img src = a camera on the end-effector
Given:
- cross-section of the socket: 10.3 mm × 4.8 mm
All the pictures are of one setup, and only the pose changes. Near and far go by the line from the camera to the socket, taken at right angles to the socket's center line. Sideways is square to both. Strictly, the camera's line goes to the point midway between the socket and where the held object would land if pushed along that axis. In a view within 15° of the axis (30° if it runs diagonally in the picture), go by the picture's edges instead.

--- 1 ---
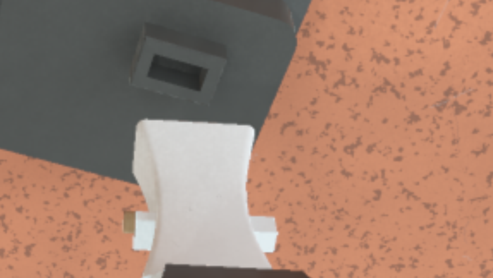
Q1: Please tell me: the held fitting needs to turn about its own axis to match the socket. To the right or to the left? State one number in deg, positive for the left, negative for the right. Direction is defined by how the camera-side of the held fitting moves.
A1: -12
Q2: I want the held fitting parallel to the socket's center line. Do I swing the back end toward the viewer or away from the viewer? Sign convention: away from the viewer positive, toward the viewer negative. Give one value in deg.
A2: -3
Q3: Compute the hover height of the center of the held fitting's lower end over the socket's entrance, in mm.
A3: 20.4 mm

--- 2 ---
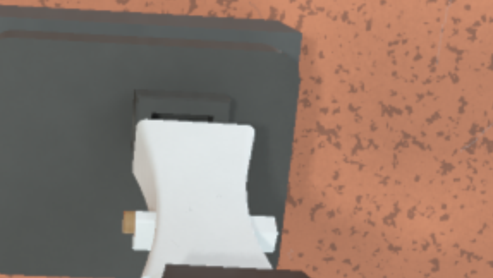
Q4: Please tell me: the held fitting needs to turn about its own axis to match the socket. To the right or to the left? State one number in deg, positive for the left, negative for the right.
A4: 0
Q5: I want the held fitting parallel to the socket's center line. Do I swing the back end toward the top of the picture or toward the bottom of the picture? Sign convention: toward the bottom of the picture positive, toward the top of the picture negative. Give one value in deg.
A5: -21
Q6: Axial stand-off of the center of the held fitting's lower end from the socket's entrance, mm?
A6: Can't tell exactly when looking along the axis: roughly 0 to 13 mm. A side view would help.

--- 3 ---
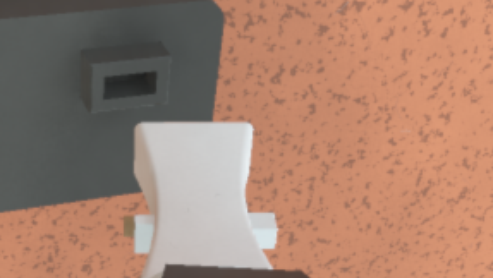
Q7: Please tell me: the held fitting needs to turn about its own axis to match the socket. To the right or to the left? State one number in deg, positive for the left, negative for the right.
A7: -3
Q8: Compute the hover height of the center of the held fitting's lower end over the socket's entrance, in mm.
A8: 24.1 mm

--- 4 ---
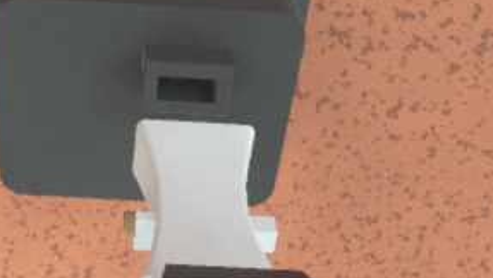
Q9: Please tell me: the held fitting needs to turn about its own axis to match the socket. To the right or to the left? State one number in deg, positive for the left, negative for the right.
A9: 0
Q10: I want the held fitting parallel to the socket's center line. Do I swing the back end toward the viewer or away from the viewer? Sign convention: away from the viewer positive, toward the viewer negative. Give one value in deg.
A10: 0
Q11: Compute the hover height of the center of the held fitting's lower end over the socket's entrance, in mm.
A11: 12.9 mm

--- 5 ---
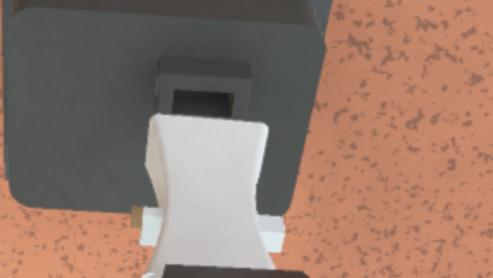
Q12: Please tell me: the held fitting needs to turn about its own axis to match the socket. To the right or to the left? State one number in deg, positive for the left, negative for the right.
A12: 0
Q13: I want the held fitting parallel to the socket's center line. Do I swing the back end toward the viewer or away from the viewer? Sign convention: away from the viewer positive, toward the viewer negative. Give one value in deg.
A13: 0
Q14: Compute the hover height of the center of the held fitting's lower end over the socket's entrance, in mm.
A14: 6.9 mm

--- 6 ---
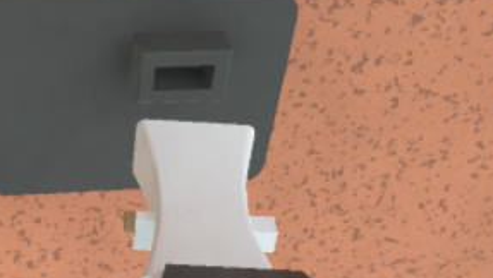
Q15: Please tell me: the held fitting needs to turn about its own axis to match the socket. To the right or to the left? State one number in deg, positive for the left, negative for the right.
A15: 0
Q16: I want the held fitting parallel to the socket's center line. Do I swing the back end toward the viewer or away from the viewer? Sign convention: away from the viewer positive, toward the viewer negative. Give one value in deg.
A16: 7
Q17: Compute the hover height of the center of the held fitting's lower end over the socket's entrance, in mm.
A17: 8.8 mm

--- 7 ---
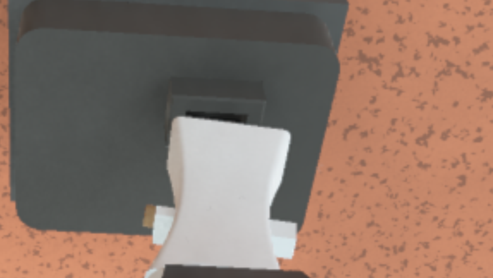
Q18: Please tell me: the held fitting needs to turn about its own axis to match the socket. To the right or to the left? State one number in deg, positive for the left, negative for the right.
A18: 0
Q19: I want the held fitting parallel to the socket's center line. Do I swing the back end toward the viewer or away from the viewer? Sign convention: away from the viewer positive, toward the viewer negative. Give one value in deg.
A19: 1
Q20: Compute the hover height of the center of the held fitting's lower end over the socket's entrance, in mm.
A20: 2.1 mm

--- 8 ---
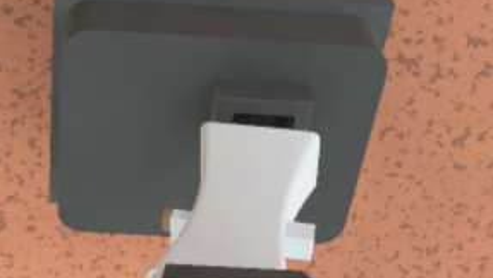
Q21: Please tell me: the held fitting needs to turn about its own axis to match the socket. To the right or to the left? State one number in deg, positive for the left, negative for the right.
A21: -7
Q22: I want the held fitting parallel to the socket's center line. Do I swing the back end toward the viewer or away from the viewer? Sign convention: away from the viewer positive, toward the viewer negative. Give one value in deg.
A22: 4
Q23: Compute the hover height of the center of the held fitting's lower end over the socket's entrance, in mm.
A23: 2.4 mm
